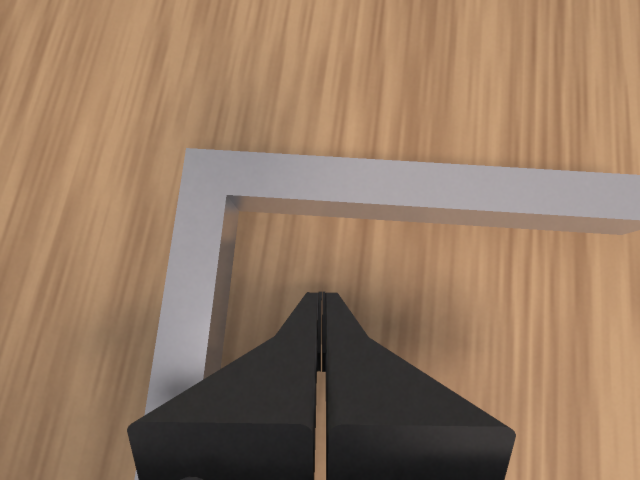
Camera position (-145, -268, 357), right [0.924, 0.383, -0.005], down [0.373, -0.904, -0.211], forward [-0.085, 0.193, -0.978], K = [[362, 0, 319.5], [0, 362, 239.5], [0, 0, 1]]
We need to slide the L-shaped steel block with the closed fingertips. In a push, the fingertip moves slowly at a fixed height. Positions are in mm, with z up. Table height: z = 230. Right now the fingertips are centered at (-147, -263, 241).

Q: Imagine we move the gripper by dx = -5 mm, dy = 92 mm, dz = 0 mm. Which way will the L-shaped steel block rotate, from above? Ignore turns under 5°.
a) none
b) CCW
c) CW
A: a
